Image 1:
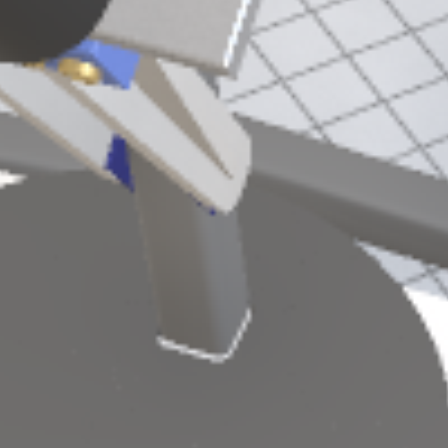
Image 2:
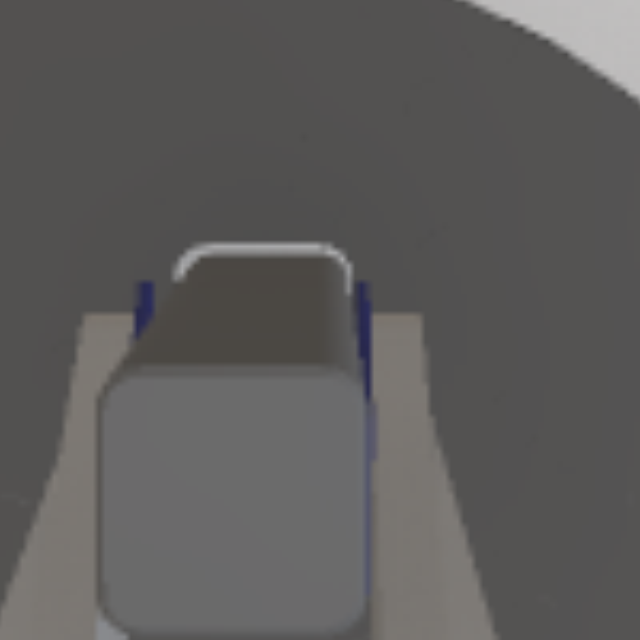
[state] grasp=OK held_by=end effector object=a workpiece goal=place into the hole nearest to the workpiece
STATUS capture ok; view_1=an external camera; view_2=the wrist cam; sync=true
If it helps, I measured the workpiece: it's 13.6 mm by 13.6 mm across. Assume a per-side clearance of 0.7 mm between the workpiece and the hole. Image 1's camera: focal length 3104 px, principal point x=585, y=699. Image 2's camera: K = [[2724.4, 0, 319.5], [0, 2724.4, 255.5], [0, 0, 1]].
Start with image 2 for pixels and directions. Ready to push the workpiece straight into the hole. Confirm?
Yes. It's lined up and straight, so slide it straight in.
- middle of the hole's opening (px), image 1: x=204, y=321
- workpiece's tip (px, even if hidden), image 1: x=205, y=321
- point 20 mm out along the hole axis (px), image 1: x=193, y=254
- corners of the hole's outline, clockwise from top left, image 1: x=182, y=279, x=257, y=301, x=226, y=364, x=150, y=342
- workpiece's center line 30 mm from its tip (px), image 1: x=188, y=219
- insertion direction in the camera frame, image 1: [-0.01, 0.49, 0.87]
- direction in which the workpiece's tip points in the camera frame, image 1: [-0.01, 0.49, 0.87]
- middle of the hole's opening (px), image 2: x=263, y=333
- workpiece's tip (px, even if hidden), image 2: x=267, y=334
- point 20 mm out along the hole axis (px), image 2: x=258, y=357
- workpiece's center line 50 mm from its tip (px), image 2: x=252, y=403
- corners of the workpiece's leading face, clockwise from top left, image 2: x=191, y=258, x=343, y=258, x=343, y=409, x=191, y=409
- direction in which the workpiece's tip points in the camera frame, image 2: [0.00, -0.06, 1.00]
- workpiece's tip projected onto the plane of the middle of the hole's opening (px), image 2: x=267, y=334
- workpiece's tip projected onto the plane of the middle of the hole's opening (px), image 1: x=205, y=322
